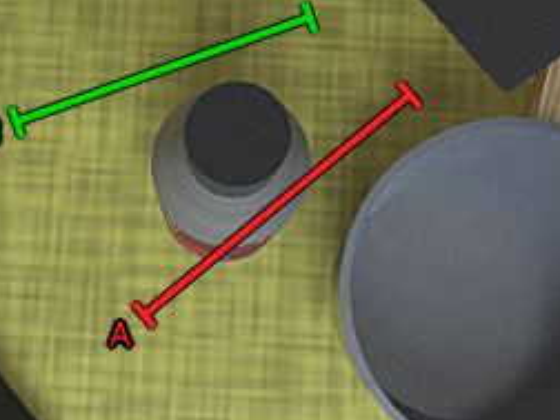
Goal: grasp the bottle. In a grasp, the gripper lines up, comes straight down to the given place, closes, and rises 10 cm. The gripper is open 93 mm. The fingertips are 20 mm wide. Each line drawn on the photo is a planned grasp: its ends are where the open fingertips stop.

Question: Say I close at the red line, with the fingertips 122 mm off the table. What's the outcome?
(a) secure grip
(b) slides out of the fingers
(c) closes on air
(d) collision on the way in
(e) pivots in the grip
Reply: b
